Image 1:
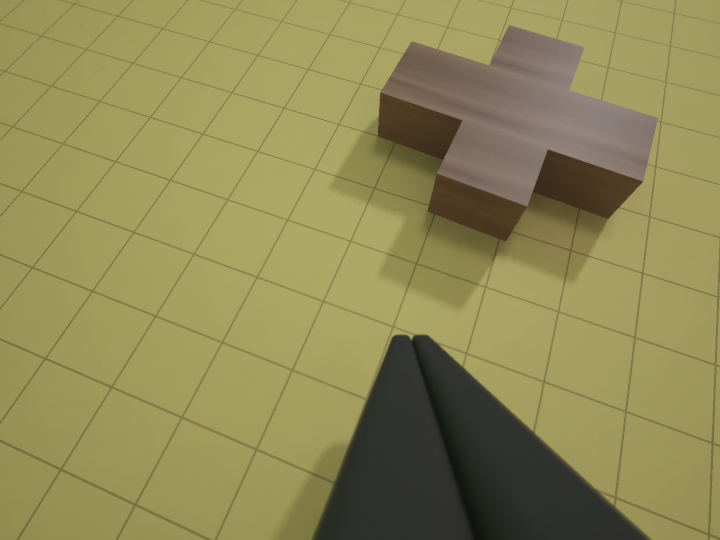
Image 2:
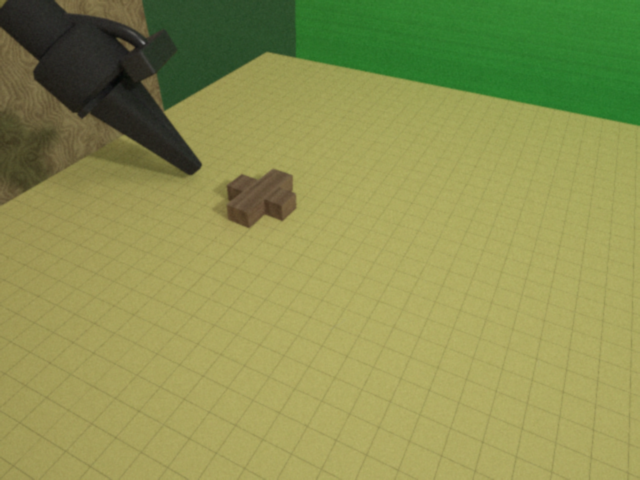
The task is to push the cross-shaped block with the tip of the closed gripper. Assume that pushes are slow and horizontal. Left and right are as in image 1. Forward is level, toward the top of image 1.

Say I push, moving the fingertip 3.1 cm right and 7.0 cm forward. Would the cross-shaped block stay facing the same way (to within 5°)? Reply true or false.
true
